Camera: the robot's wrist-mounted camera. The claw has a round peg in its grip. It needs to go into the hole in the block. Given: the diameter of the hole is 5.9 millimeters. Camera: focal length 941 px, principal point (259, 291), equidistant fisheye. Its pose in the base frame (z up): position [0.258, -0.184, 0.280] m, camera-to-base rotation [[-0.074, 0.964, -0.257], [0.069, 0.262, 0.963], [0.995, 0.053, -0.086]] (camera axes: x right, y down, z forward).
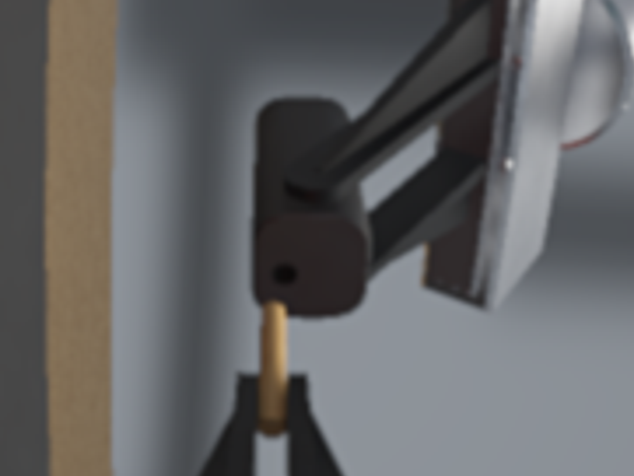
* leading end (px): (272, 312)
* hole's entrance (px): (284, 274)
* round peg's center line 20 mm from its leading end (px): (272, 357)
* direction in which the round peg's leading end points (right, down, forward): [0.01, -0.40, 0.92]
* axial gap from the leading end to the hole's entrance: 11.9 mm
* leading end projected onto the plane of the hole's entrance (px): (272, 280)
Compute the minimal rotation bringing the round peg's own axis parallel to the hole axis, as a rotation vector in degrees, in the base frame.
[-1, 1, 12]
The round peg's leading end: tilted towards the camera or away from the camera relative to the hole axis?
away
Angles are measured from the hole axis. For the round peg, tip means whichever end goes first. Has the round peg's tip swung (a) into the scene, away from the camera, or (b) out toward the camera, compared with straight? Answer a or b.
a
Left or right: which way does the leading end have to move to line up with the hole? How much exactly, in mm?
2.7 mm right
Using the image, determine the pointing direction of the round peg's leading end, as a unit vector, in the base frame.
[-0.62, 0.78, -0.09]
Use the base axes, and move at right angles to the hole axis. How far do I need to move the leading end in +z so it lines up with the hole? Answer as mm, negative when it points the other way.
2.7
